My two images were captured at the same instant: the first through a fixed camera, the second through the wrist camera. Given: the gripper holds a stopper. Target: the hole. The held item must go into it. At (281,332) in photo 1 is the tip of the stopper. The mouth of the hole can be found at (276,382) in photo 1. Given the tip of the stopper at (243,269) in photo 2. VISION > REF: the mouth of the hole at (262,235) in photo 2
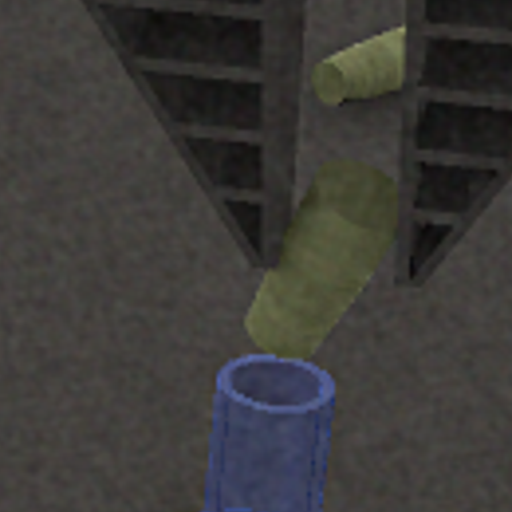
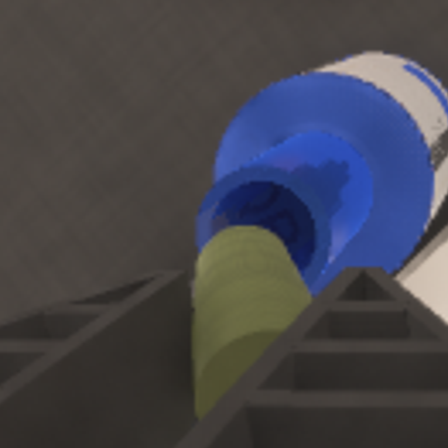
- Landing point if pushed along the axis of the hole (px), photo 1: (275,388)
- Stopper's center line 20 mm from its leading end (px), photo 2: (258,344)
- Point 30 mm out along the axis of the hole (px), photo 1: (294,217)
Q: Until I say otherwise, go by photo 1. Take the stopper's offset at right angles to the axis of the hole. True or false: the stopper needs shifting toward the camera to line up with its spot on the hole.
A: False
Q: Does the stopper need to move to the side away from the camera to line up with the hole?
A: Yes
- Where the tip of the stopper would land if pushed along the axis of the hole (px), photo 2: (264,250)
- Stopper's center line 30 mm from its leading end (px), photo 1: (358,202)
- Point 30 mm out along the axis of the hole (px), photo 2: (191,297)
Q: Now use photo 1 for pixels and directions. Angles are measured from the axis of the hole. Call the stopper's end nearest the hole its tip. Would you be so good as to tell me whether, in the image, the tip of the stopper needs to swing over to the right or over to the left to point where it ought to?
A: It needs to swing 18° over to the right.
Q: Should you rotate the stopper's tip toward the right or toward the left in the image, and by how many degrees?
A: Toward the right, 18°
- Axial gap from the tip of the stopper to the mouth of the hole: 10.3 mm
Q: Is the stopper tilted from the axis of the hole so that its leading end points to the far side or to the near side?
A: Far side
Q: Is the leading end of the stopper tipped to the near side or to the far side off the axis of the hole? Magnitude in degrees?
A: Far side, 14°
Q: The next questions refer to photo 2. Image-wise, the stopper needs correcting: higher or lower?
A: Higher
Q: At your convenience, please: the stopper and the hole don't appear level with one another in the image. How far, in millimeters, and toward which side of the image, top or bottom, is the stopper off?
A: Toward the bottom, 2.0 mm
